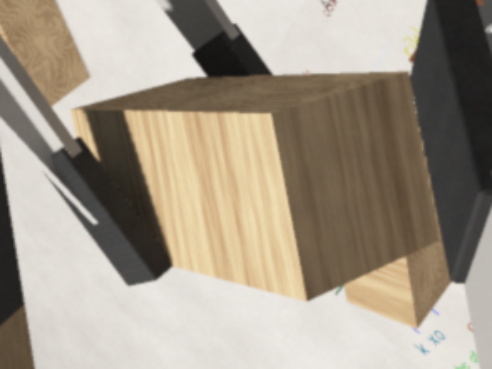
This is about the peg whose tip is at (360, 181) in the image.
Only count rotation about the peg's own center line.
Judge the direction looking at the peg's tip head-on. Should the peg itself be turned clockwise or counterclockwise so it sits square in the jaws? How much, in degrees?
19 degrees counterclockwise

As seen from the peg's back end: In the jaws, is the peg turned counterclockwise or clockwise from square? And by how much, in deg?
19 degrees counterclockwise
